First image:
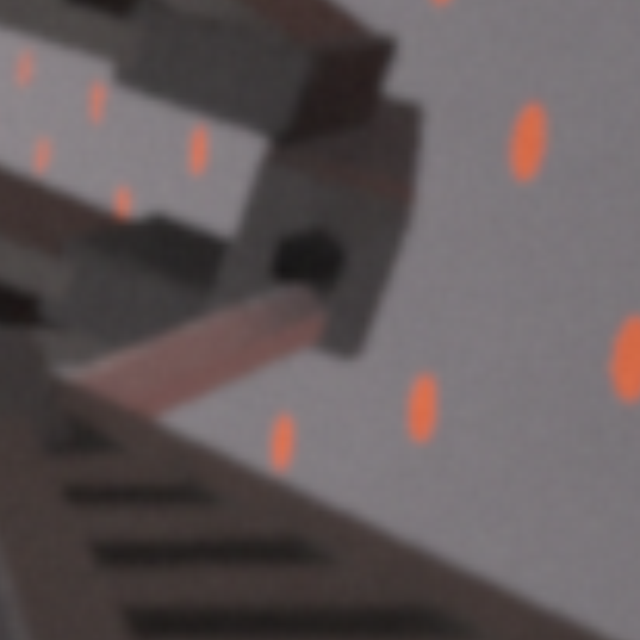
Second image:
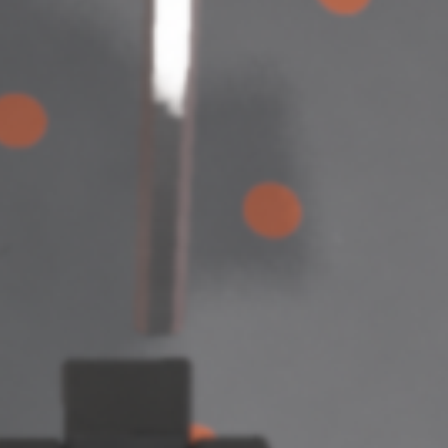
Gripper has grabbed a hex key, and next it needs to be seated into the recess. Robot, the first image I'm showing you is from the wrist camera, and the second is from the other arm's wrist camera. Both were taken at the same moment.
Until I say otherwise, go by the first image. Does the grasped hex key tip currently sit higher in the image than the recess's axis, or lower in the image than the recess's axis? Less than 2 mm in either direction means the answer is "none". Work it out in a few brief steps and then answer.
Leading end at (296, 316), recess at (308, 264)
Gap along the axis ≈ 2.9 mm
Pushed straight in, it lands at (299, 306)
Its miss has a component of 42.0 px down in the image
Scale that way ≈ 13.93 px/mm
Offset = 42.0 / 13.93 = 3.0 mm
Answer: Lower

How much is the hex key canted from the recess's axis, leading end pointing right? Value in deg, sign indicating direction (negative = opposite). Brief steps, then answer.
Leading end at (296, 316)
20 mm back along its center line: (170, 371)
If it were straight, that would be at (274, 399)
The difference has a component of 107.7 px left
At about 16.48 px/mm, that's 107.7 / 16.48 = 6.5 mm
Its rear end leans asin(6.5 / 20) = 19° that way, so its leading end points right
Answer: 19

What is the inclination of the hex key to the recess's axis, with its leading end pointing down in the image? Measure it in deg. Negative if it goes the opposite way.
2
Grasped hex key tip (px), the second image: (158, 330)
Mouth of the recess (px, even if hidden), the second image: (127, 361)
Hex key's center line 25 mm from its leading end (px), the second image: (170, 38)
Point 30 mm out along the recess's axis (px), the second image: (126, 27)
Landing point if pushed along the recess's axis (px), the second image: (158, 361)
